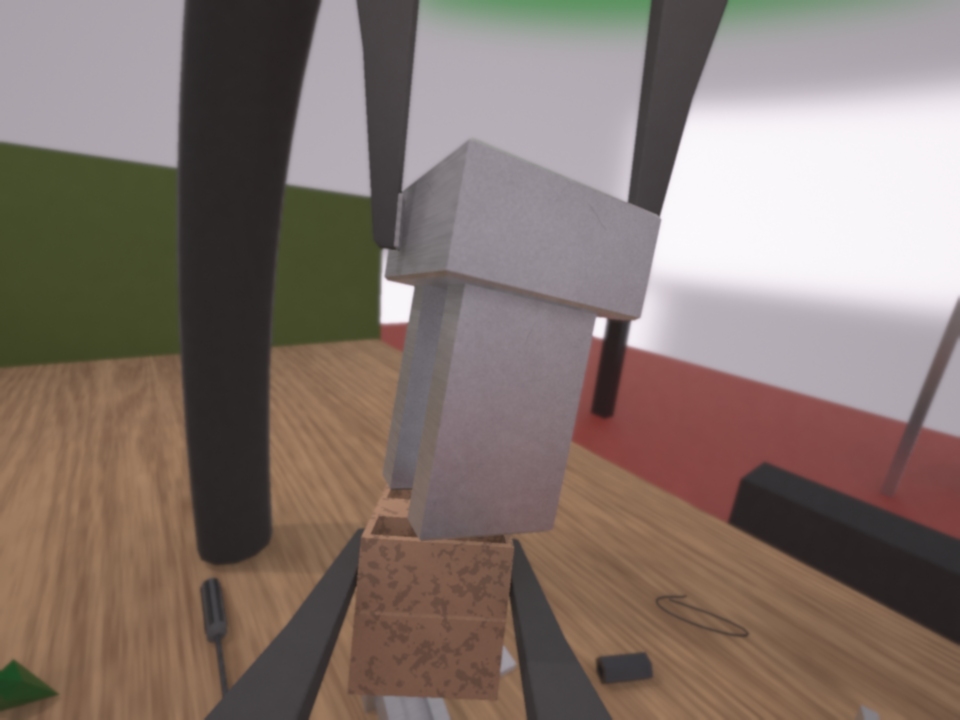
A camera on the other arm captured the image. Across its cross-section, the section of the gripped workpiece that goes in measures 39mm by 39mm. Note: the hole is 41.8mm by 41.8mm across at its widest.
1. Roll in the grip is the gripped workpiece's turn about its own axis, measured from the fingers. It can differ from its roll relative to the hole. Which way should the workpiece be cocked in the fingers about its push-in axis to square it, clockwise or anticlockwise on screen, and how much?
clockwise, 23°
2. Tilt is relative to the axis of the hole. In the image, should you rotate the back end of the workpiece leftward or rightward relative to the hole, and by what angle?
Leftward, 5°
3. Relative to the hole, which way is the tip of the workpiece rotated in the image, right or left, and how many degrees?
Left, 5 degrees
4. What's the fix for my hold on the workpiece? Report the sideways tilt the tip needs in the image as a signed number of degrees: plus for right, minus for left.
5°
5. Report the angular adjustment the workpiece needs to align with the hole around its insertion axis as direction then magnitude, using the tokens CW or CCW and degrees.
CW 23
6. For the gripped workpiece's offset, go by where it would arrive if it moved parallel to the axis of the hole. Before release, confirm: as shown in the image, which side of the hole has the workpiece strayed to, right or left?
Right
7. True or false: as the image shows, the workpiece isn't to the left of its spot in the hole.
True
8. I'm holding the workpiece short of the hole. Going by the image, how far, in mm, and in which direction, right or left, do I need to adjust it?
6.1 mm, left
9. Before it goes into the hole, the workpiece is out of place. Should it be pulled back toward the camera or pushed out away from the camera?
Pushed out
